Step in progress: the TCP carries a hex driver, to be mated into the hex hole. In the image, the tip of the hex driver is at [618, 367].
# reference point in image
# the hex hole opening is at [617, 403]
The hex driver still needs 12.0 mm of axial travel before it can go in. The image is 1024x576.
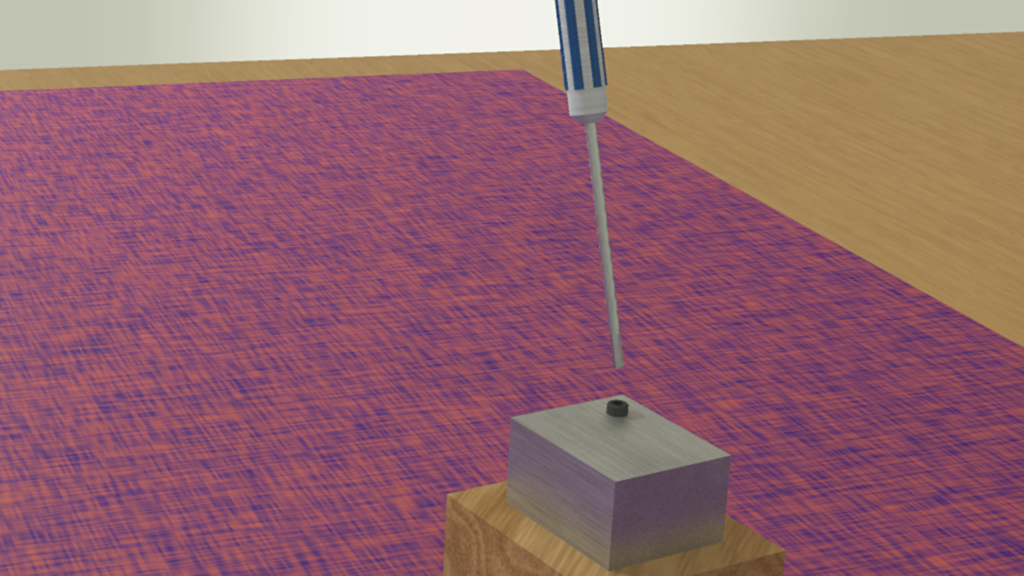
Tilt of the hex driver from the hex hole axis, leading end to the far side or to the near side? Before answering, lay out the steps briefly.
If it were straight, the hex driver would be seen about 69° from end-on
It's seen about 79° from end-on
Its top leans 79 - 69 = 10° to the far side, so its leading end points to the near side
So: near side
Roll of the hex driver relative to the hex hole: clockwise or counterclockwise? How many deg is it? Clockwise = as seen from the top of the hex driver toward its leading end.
Unclear from this view: probably between 23° clockwise and 20° counterclockwise. I'd look again from closer, or from another side.
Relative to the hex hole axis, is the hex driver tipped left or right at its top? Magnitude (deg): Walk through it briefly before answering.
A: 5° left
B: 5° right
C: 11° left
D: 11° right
Leading end at [618, 367]
50 mm back along its center line: [598, 197]
If it were straight, that would be at [630, 202]
The difference has a component of 32.6 px left
At about 3.5 px/mm, that's 32.6 / 3.5 = 9.3 mm
Its top leans asin(9.3 / 50) = 11° that way, so its leading end points right
So: C
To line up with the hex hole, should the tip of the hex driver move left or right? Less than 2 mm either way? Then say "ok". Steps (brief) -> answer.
Leading end at [618, 367], hex hole at [617, 403]
Gap along the axis ≈ 12.0 mm
Pushed straight in, it lands at [615, 405]
Its miss has a component of 1.9 px left
Scale that way ≈ 3.41 px/mm
Offset = 1.9 / 3.41 = 0.6 mm
So: ok
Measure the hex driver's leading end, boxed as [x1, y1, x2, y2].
[613, 366, 623, 368]
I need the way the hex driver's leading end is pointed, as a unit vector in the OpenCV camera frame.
[0.12, 0.98, 0.14]
